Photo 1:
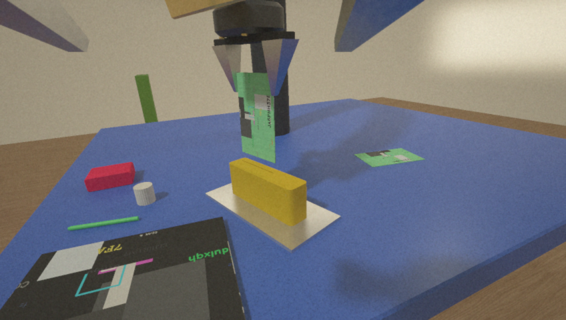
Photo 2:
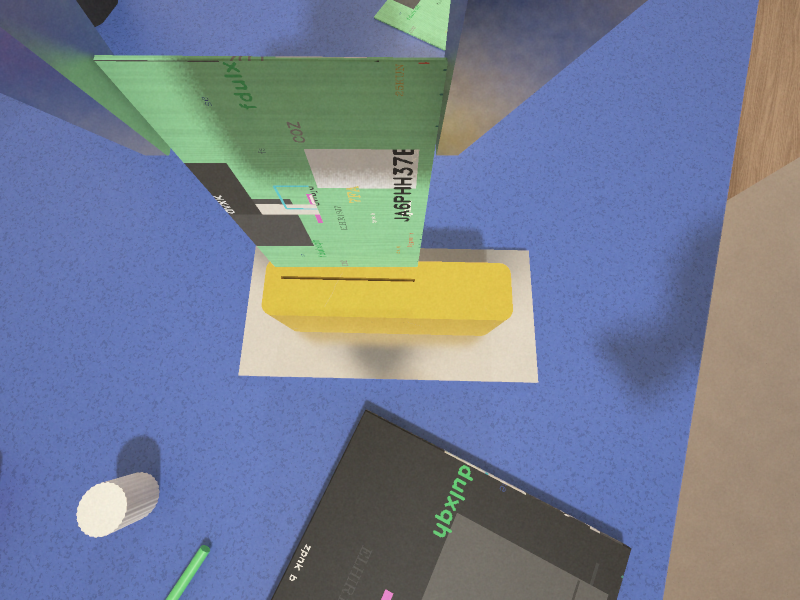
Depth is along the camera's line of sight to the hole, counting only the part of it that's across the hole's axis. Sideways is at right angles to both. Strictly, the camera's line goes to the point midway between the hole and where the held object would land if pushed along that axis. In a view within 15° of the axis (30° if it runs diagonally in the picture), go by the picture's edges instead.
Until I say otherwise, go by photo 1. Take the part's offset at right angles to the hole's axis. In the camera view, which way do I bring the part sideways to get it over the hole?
To the left
